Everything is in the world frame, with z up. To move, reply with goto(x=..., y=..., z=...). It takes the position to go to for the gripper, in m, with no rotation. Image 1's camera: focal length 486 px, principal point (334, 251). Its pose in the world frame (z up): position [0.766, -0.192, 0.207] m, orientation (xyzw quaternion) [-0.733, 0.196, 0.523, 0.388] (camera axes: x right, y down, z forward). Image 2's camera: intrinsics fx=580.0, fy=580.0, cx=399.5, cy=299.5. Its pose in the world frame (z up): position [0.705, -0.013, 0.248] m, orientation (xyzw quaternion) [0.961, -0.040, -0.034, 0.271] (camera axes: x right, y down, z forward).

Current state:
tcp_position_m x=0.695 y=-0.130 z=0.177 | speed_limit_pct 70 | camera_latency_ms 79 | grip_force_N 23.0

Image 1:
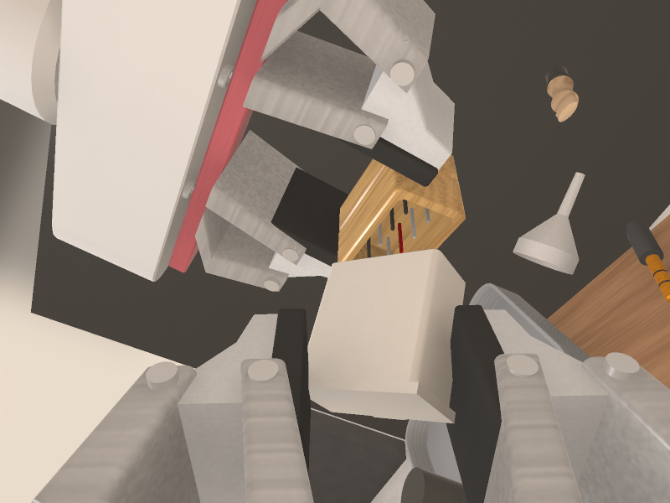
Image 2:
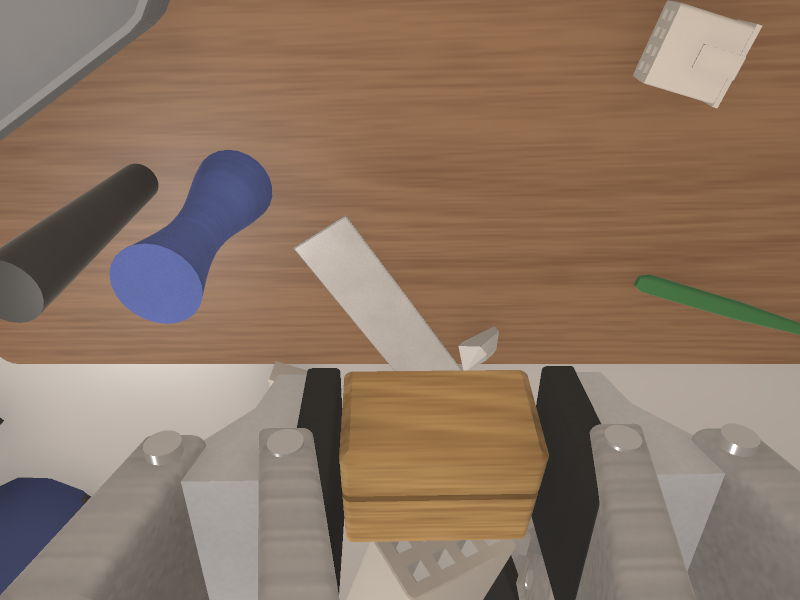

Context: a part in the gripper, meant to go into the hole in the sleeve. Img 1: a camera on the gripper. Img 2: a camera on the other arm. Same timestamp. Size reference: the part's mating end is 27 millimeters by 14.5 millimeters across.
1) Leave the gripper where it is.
goto(x=0.695, y=-0.130, z=0.177)
